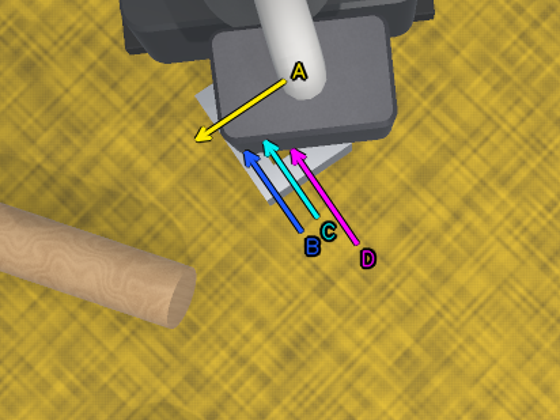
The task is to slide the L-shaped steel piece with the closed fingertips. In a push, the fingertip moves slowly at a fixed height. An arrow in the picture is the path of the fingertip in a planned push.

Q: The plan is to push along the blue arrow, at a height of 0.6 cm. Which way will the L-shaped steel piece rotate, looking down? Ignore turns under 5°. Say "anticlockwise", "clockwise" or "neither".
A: clockwise
